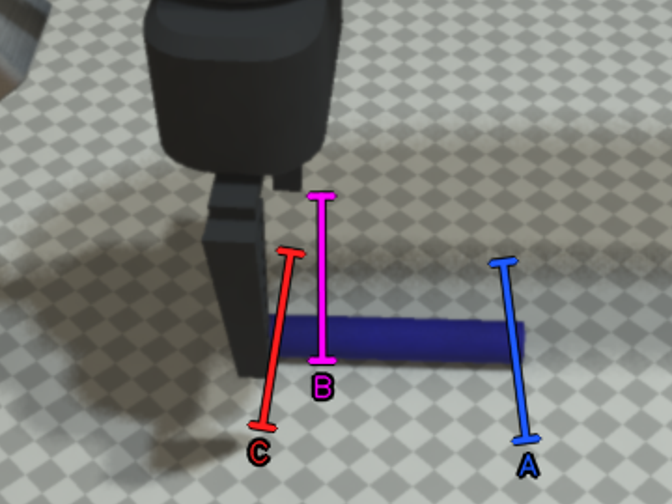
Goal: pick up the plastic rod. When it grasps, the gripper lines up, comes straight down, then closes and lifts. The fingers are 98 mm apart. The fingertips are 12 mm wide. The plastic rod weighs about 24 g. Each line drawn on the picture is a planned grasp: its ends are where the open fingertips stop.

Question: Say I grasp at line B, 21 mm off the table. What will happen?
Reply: The fingers miss it, and close on air.
